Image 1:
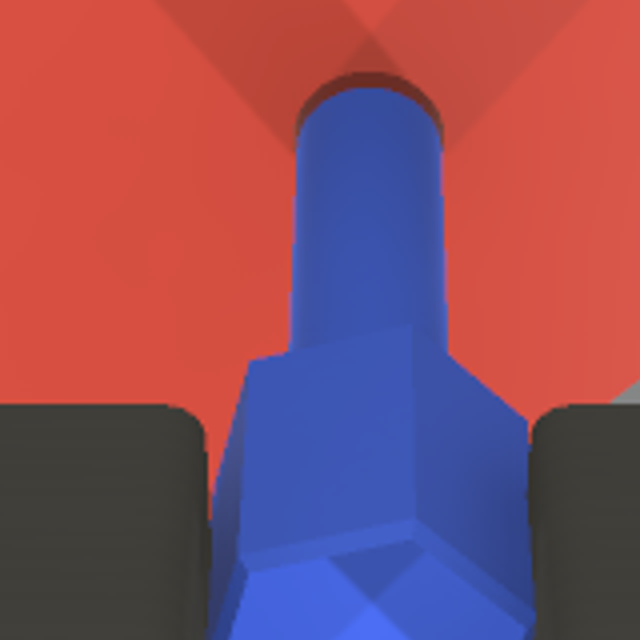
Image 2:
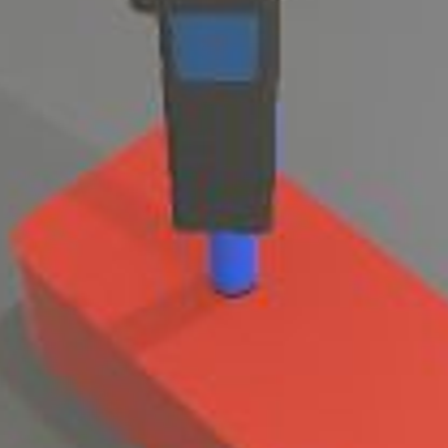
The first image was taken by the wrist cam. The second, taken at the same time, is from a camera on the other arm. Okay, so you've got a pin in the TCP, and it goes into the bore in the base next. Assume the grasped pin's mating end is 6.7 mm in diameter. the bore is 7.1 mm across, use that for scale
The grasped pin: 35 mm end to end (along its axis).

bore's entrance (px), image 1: (368, 139)
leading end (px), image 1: (369, 151)
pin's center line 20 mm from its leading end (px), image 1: (368, 409)
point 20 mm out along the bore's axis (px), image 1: (368, 393)
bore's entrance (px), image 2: (233, 278)
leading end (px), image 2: (233, 274)
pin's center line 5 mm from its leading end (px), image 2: (232, 252)
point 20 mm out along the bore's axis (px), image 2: (229, 185)
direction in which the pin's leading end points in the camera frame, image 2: [-0.06, 0.57, 0.82]
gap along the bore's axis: 1.0 mm
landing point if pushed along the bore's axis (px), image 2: (233, 278)
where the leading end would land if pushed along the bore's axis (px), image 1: (369, 140)

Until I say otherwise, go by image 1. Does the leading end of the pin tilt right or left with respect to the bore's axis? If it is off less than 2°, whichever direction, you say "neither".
neither

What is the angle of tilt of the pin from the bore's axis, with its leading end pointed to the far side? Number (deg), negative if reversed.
0
